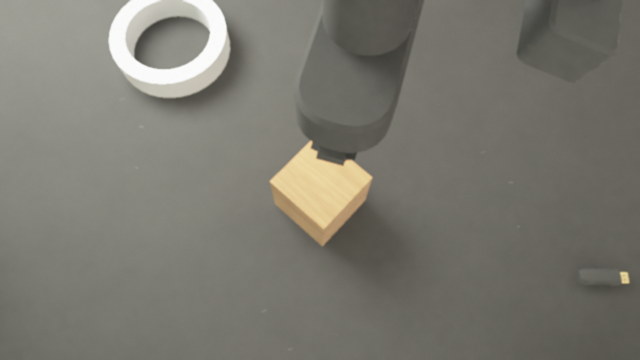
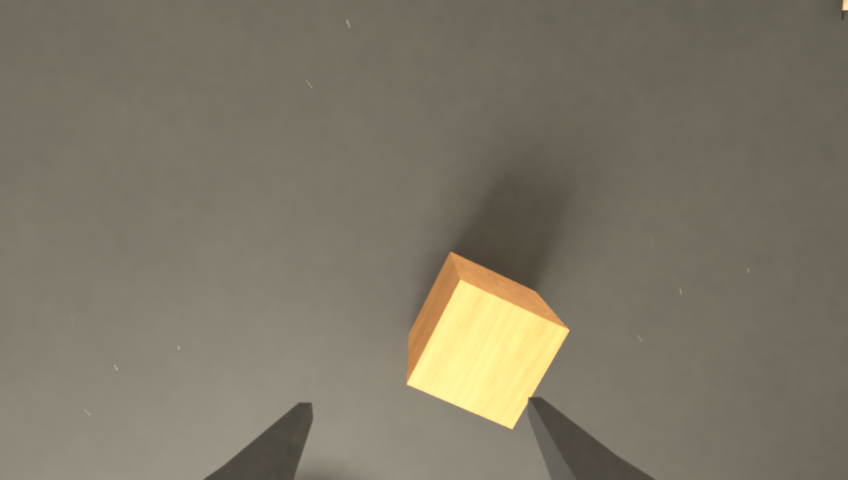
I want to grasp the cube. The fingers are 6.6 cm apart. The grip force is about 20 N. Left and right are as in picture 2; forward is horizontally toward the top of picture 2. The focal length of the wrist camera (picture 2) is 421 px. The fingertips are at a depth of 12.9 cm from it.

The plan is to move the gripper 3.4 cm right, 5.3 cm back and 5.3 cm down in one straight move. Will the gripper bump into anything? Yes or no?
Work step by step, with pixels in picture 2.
Path of the gripper's tip: [420, 407] to [492, 442]
Height above the table: 10.7 cm to 5.4 cm
Nothing is in the way.
Answer: No

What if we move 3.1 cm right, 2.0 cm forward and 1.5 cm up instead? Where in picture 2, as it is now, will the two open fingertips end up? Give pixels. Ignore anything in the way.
[413, 374] and [662, 368]

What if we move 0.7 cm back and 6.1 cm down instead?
[345, 343] and [491, 340]

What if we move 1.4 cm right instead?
[359, 409] and [573, 404]

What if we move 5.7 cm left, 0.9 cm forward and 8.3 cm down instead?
[235, 295] and [369, 292]

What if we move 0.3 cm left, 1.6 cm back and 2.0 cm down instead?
[319, 417] and [502, 413]

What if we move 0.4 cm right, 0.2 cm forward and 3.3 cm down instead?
[343, 354] and [515, 350]
